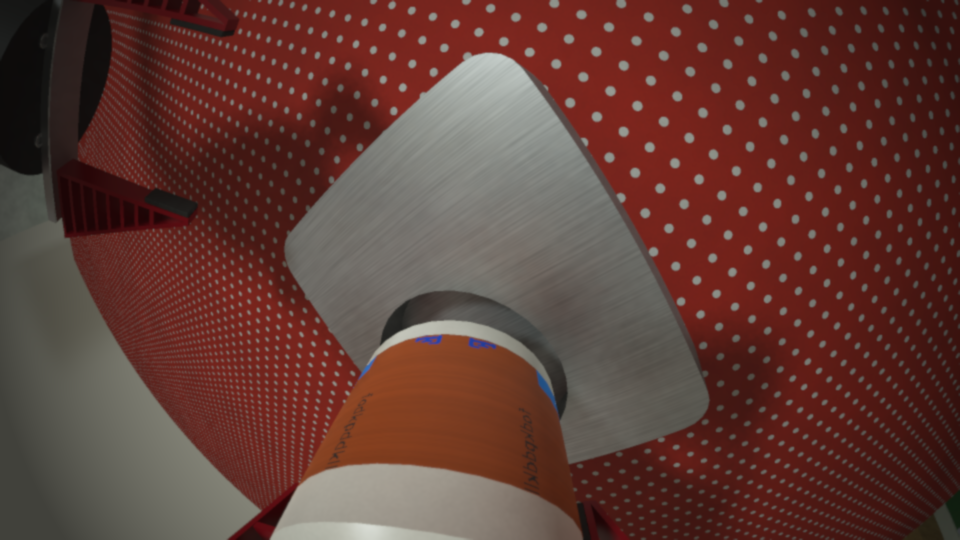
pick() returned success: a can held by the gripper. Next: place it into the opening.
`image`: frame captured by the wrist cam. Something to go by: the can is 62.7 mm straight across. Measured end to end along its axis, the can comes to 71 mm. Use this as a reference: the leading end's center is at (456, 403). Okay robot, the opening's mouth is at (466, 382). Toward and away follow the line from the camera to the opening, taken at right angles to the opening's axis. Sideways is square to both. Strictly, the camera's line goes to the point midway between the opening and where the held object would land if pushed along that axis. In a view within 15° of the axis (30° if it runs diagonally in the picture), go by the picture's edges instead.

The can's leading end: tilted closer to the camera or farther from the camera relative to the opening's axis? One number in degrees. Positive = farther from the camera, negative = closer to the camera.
12
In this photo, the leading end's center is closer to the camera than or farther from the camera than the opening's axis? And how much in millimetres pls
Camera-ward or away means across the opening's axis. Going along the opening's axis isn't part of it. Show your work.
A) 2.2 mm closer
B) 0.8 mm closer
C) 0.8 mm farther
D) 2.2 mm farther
Leading end at (456, 403), opening at (466, 382)
Gap along the axis ≈ 8.9 mm
Pushed straight in, it lands at (466, 387)
Its miss has a component of 4.4 px farther from the camera
Scale that way ≈ 2.04 px/mm
Offset = 4.4 / 2.04 = 2.2 mm
So: D
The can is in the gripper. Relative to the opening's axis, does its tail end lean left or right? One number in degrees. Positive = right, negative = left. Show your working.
Leading end at (456, 403)
50 mm back along its center line: (436, 533)
If it were straight, that would be at (379, 527)
The difference has a component of 49.0 px right
At about 4.34 px/mm, that's 49.0 / 4.34 = 11.3 mm
Its tail end leans asin(11.3 / 50) = 13° that way, so its leading end points left
So: 13
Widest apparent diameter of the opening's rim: 199 px
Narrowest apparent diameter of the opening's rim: 144 px
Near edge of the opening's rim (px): (509, 308)
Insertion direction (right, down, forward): [0.31, -0.35, 0.88]
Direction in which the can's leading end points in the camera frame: [0.03, -0.29, 0.96]
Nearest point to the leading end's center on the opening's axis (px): (456, 398)
